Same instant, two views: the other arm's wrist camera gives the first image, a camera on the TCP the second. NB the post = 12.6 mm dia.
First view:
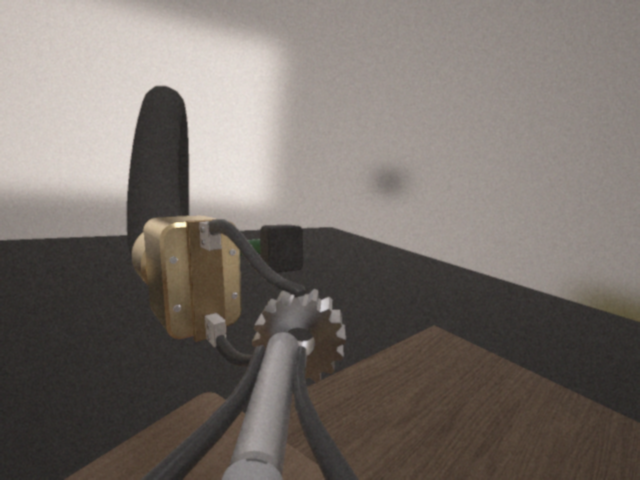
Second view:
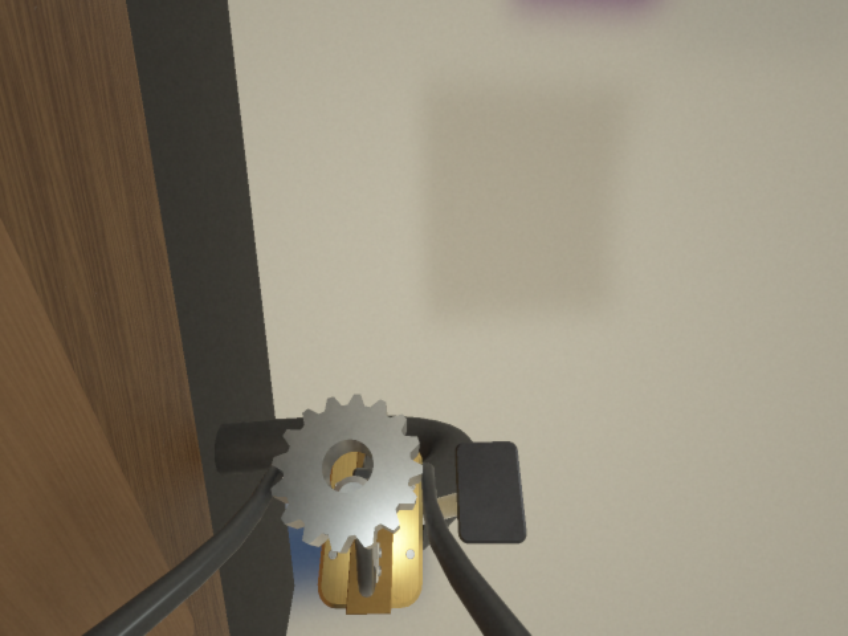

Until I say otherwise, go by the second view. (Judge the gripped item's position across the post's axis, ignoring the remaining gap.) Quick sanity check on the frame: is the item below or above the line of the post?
Above
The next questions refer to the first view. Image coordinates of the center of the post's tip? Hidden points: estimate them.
(283,344)
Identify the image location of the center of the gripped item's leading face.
(298,342)
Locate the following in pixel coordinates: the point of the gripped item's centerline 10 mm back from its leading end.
(301,331)
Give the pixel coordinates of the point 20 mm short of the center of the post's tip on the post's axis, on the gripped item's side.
(288,322)
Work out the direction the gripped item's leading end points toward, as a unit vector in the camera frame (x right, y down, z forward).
[-0.05, 0.16, -0.99]
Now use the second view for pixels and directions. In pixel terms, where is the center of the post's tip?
(352,498)
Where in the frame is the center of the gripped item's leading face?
(353,475)
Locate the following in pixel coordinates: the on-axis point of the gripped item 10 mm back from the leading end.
(349,468)
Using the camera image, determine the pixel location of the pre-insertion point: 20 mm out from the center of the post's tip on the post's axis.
(345,490)
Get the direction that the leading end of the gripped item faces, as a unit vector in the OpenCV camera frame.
[-0.04, 0.52, 0.85]
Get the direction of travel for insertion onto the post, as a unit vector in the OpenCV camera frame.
[-0.07, 0.48, 0.88]
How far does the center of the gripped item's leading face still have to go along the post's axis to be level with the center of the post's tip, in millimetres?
1 mm
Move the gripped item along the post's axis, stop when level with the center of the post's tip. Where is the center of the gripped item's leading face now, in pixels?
(353,475)
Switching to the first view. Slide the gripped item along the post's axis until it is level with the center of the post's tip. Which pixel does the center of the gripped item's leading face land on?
(298,344)
